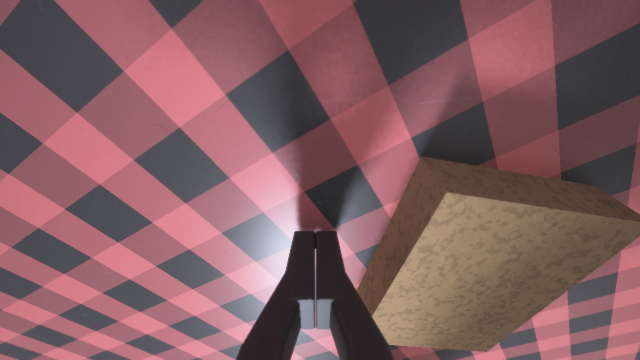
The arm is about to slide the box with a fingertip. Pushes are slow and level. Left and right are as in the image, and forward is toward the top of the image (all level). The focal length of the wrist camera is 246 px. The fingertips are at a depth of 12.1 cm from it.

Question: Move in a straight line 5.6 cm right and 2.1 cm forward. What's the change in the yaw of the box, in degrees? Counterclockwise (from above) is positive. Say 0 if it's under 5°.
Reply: -25
